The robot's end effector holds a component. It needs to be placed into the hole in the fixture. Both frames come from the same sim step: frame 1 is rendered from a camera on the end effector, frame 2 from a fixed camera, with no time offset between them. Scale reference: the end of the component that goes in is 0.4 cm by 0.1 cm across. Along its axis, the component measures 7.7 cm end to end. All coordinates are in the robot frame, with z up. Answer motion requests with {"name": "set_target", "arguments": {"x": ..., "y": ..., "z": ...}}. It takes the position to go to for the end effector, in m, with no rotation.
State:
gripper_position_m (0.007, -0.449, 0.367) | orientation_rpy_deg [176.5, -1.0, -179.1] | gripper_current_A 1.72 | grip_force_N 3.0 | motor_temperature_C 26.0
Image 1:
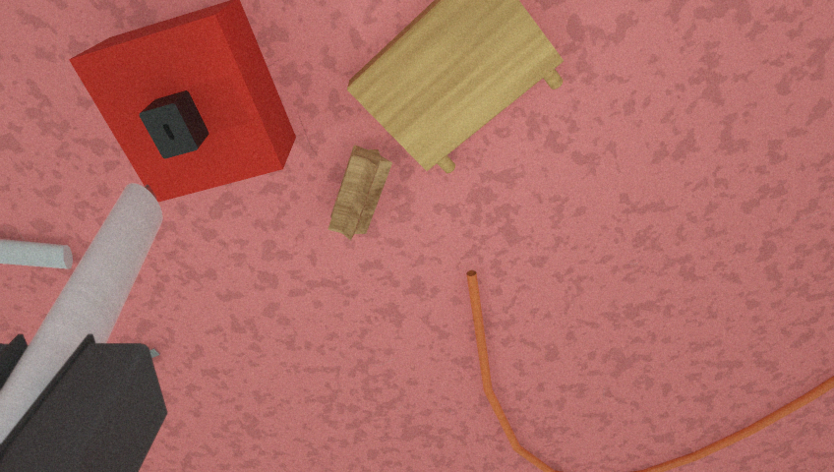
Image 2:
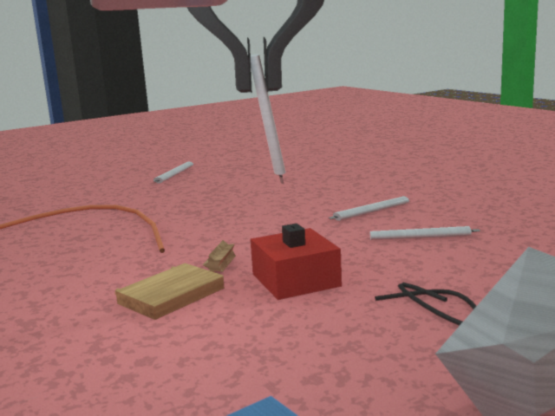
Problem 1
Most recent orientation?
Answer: [176.5, -1.0, -179.1]
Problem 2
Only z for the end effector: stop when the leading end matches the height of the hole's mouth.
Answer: {"name": "set_target", "arguments": {"x": 0.007, "y": -0.449, "z": 0.340}}
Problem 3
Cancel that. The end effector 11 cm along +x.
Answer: {"name": "set_target", "arguments": {"x": 0.117, "y": -0.449, "z": 0.367}}
